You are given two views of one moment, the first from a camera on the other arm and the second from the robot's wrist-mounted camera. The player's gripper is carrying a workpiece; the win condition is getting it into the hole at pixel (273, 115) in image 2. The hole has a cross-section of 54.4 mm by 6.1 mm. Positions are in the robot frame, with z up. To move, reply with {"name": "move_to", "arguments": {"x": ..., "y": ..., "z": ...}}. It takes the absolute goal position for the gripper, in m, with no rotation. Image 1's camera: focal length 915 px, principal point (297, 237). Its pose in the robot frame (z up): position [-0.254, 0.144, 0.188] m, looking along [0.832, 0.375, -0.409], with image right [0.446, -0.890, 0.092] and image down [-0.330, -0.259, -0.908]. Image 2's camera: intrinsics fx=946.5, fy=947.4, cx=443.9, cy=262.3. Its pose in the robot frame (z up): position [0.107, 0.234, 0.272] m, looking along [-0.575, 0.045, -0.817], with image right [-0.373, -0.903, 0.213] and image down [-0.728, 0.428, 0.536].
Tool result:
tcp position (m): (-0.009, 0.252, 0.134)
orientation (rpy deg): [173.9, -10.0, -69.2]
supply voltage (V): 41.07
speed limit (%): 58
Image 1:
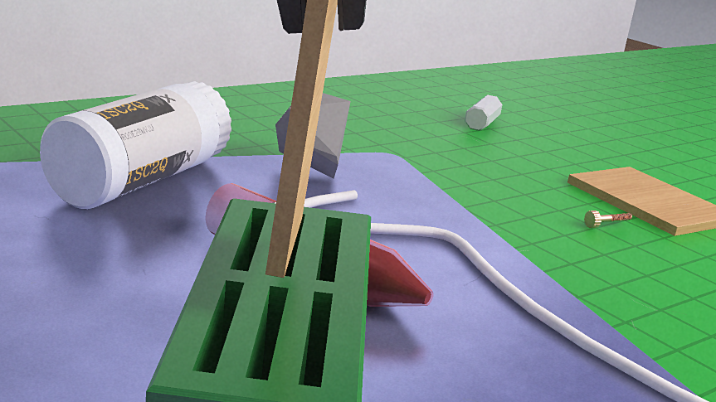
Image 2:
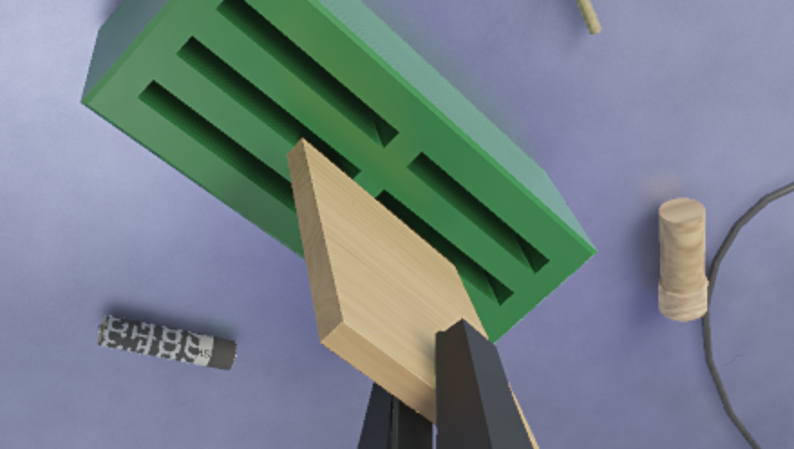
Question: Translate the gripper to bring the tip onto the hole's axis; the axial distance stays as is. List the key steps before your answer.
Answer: Now at (-0.009, 0.252, 0.134)
Move by (0.029, 0.012, 0.000)
x: -0.009 + 0.029 = 0.020
y: 0.252 + 0.012 = 0.264
z: 0.134 + 0.000 = 0.134
=> {"name": "move_to", "arguments": {"x": 0.020, "y": 0.264, "z": 0.134}}
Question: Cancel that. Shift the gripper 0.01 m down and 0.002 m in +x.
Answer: {"name": "move_to", "arguments": {"x": -0.007, "y": 0.252, "z": 0.124}}
